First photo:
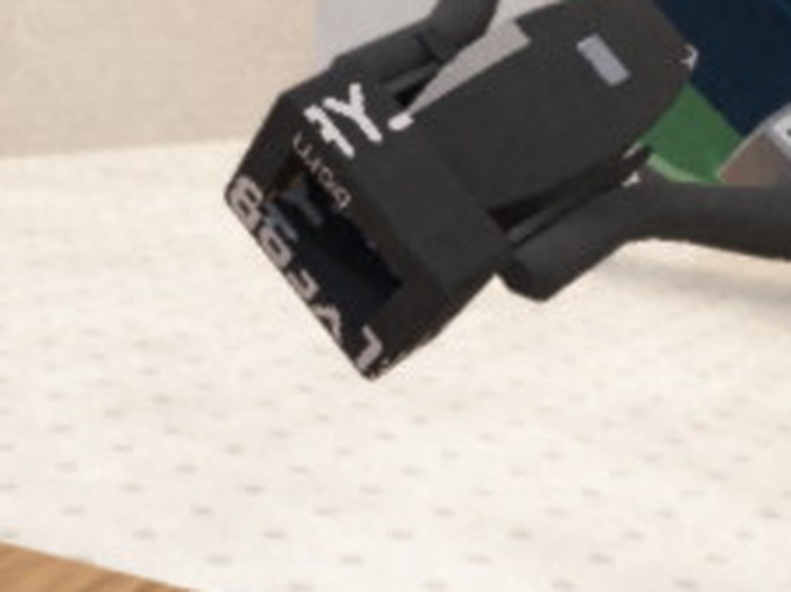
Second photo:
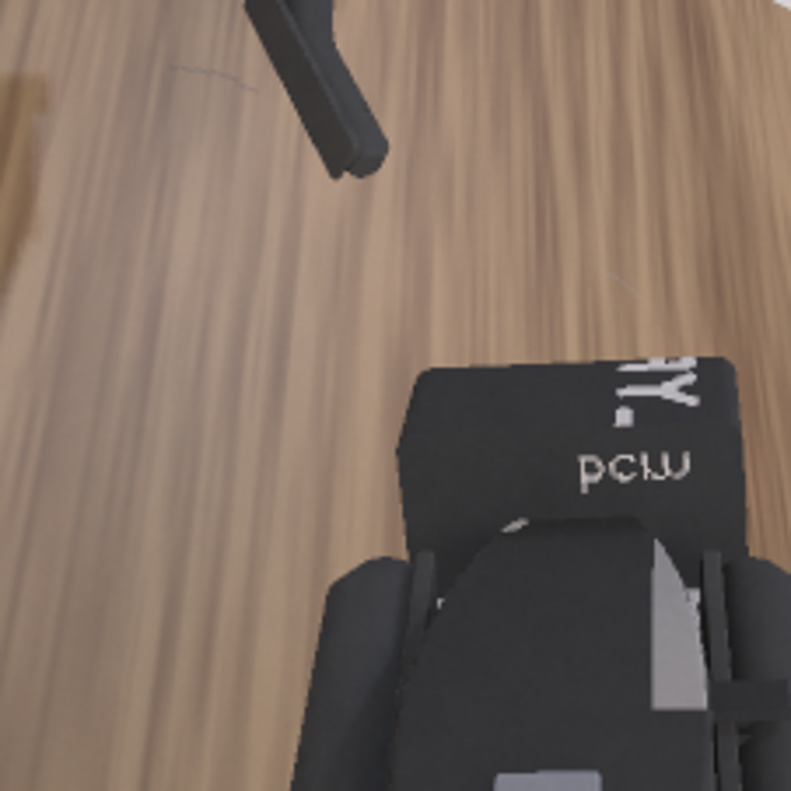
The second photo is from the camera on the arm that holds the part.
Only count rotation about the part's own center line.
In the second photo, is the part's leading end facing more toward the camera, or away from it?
Away
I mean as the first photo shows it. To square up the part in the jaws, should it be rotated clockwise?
No
